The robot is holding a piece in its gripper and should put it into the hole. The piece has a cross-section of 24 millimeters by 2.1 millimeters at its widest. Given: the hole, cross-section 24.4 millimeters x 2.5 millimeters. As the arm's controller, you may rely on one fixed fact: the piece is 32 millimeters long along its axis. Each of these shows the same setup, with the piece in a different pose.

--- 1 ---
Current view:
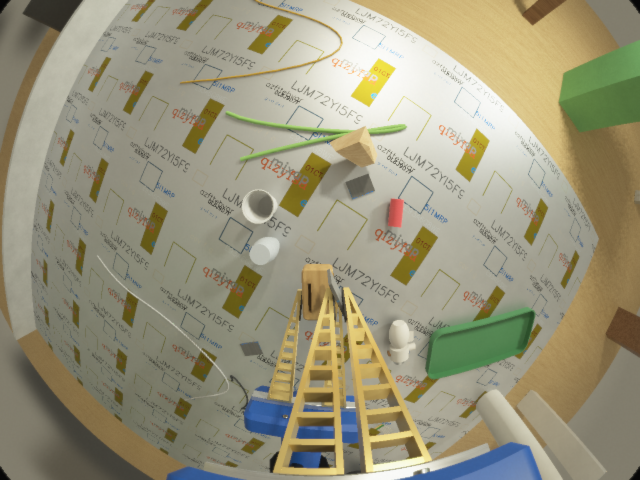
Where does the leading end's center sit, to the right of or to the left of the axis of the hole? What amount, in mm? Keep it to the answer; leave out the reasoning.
18.3 mm right

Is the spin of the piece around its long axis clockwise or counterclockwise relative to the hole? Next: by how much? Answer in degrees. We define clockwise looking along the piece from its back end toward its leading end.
24° counterclockwise

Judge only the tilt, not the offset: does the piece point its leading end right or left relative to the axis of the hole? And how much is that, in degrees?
1° left

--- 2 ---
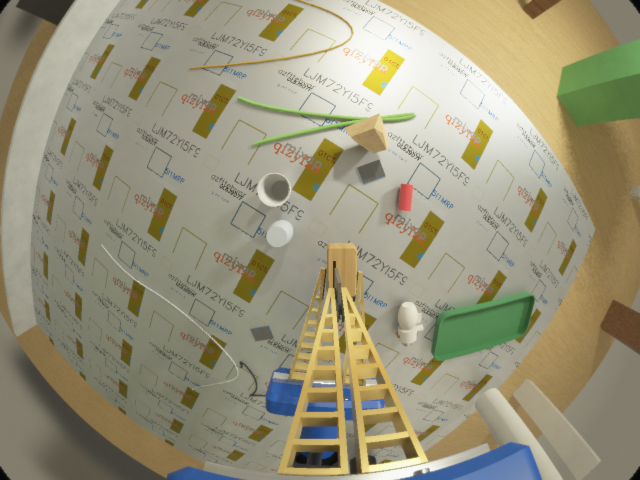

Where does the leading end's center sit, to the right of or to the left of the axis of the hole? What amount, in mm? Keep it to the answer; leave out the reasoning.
0.0 mm

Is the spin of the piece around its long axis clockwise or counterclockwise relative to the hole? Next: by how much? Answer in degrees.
0°

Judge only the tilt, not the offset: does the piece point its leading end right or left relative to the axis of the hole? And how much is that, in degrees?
0°

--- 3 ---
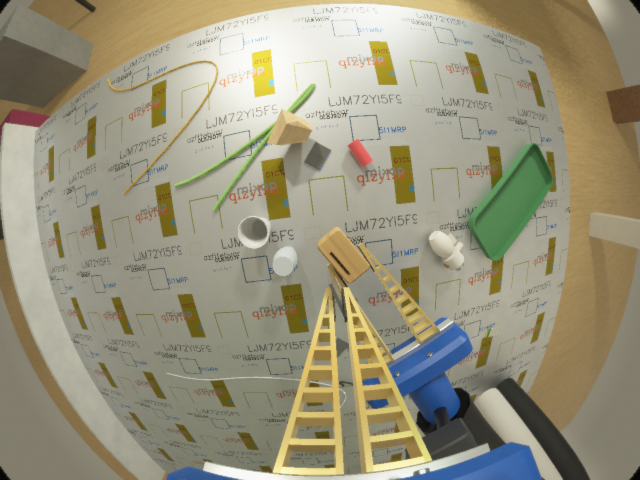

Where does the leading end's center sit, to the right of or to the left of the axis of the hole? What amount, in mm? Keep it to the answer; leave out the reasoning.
7.7 mm left

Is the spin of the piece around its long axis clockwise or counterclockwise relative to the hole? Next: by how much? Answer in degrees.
16° clockwise

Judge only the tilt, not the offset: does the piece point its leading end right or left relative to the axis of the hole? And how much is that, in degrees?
0°

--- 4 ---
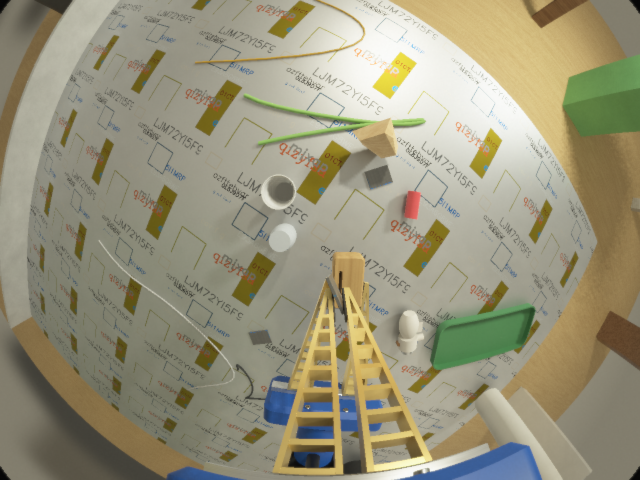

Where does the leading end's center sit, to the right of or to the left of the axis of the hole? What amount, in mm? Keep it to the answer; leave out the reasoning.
2.7 mm left

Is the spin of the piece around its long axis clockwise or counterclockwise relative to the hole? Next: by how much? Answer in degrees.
26° counterclockwise

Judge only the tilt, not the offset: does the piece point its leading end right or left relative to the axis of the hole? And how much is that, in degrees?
3° right

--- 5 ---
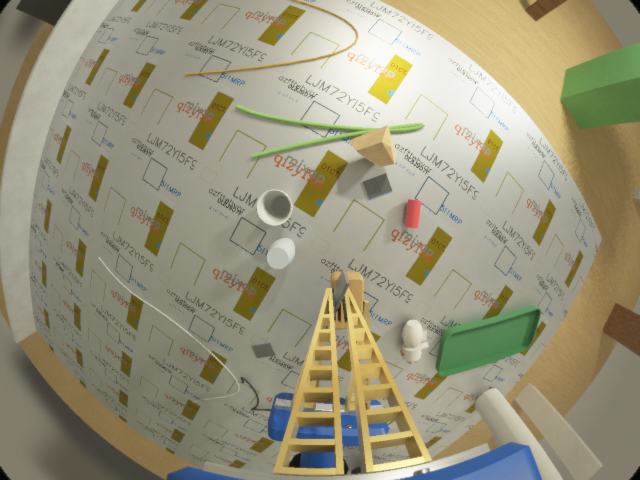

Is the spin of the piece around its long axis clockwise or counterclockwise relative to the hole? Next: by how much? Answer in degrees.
23° clockwise

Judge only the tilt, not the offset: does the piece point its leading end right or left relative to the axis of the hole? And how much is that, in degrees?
0°

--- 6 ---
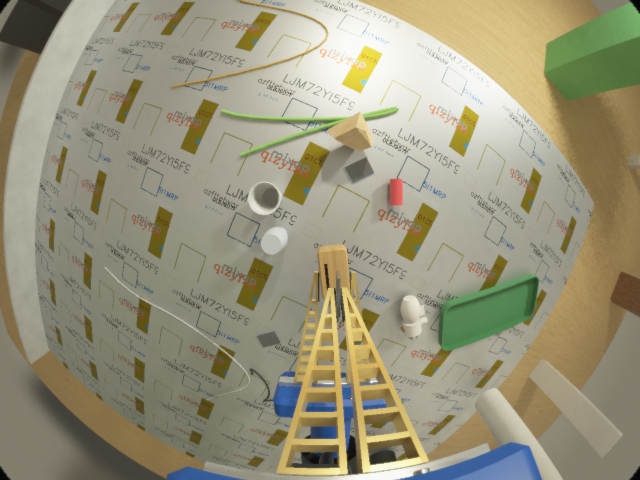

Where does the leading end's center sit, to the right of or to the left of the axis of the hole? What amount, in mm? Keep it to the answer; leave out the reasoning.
6.9 mm right

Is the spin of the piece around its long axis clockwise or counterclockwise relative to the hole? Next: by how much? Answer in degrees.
6° clockwise

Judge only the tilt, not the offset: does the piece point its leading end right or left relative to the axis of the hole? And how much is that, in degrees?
2° right

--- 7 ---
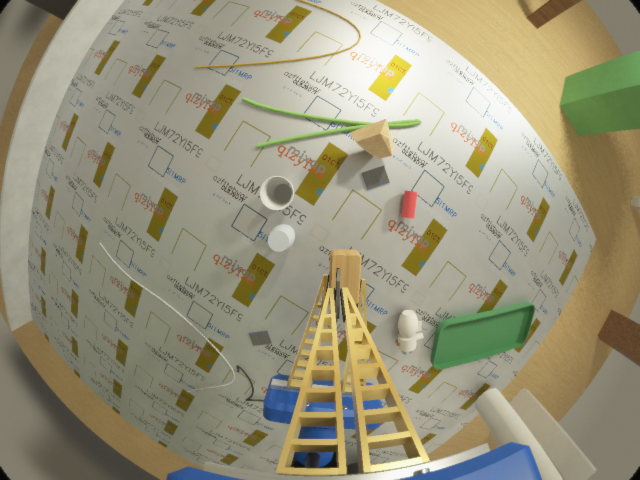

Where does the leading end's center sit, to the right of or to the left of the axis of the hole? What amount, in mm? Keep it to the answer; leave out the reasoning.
0.8 mm right

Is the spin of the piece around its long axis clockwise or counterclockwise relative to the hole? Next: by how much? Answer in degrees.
2° counterclockwise

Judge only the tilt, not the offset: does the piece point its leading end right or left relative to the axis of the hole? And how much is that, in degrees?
5° right

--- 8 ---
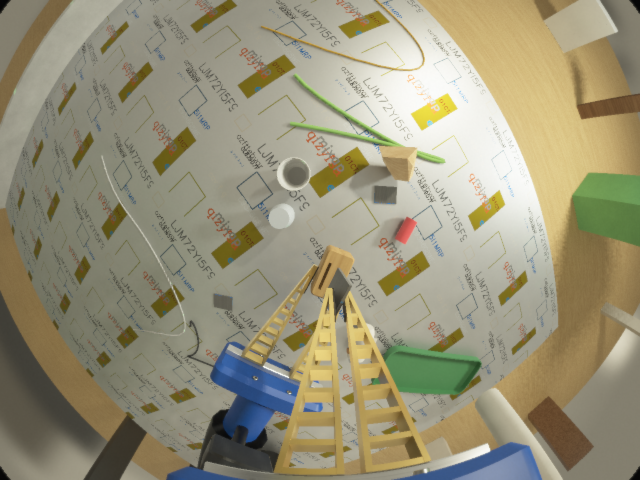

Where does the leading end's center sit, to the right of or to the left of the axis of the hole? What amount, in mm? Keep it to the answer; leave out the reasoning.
4.4 mm right

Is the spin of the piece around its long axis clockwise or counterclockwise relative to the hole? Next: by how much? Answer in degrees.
2° clockwise

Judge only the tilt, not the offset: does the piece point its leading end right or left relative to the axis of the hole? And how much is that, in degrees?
6° left
